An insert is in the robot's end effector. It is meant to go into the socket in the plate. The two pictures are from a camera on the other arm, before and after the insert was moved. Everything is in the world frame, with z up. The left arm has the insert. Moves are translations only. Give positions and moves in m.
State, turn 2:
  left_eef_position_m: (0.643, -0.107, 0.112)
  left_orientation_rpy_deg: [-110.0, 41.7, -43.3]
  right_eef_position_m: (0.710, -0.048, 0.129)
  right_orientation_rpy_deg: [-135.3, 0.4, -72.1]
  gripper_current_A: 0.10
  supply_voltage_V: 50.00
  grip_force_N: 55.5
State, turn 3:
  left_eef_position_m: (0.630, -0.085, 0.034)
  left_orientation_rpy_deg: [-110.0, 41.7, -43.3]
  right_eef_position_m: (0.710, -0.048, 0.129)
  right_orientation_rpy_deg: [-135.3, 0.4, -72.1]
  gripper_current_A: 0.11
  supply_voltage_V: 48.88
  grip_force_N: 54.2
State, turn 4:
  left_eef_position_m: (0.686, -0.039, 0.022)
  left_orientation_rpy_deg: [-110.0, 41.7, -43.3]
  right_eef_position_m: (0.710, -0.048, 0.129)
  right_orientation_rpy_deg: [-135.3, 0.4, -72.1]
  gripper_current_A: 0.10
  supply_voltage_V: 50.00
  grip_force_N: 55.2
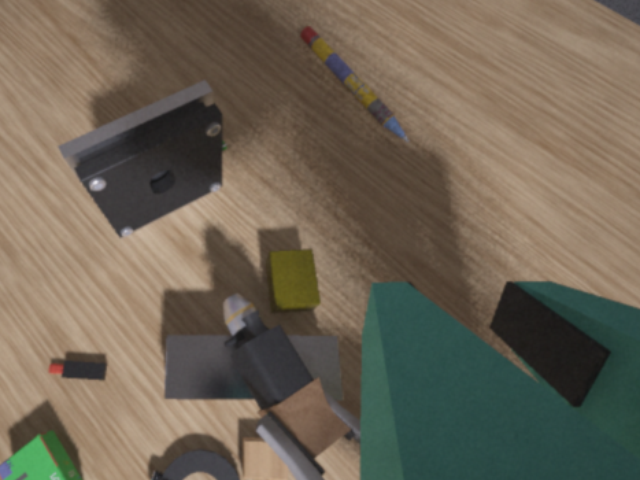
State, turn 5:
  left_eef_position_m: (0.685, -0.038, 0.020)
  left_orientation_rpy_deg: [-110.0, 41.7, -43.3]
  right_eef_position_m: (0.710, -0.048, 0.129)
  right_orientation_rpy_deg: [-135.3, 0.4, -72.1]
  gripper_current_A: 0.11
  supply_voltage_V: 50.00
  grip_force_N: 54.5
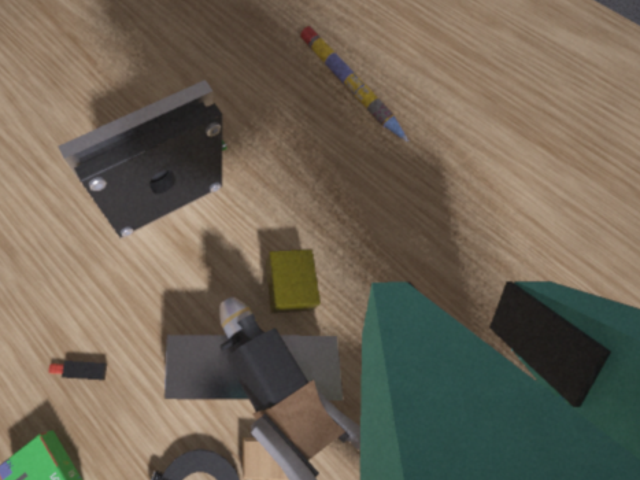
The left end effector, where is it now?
(0.685, -0.038, 0.020)
